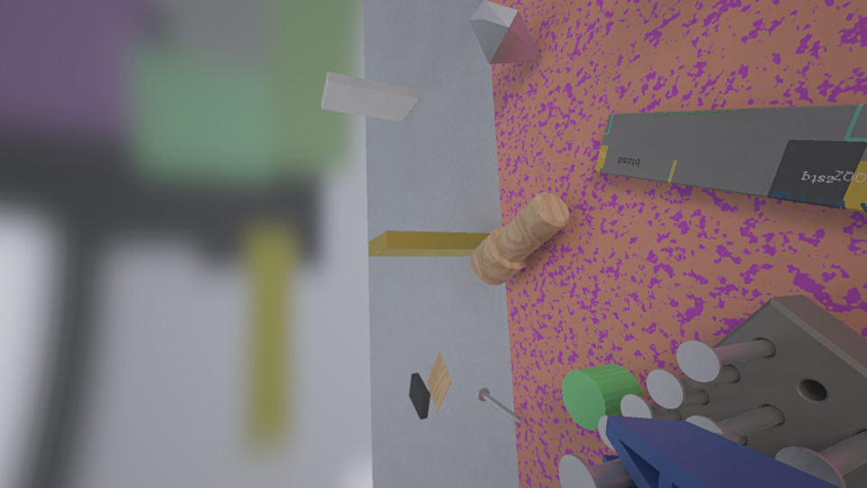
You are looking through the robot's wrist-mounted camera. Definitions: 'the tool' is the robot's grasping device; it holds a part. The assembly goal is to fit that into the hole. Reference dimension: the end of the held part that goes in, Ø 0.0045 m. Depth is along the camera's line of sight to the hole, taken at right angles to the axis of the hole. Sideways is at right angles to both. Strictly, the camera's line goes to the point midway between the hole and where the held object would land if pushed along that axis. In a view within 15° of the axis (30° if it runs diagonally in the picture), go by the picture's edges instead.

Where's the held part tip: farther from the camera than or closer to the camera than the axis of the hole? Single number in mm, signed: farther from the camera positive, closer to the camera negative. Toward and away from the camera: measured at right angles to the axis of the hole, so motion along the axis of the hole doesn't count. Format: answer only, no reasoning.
5.2

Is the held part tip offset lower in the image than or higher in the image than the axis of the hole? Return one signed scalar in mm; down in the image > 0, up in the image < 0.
4.0

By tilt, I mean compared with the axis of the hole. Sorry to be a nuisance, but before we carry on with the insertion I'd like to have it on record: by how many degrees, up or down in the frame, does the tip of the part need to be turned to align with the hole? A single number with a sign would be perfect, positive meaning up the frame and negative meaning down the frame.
+2°

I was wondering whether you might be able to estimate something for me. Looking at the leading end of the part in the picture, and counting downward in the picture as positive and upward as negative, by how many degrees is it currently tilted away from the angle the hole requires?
+2°

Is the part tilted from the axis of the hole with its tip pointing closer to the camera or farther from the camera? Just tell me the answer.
closer

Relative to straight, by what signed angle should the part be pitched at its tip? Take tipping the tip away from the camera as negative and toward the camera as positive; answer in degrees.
-2°

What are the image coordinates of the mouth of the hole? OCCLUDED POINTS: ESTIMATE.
[811, 390]

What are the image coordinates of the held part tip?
[738, 437]

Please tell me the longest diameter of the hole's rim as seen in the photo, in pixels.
30 px

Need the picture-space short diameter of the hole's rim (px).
19 px

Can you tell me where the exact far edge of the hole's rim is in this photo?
[801, 394]

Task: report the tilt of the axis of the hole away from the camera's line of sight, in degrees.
25 deg

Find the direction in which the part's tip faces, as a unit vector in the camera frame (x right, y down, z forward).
[0.94, 0.00, 0.35]

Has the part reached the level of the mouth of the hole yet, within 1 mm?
no

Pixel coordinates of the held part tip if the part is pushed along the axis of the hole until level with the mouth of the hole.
[805, 413]
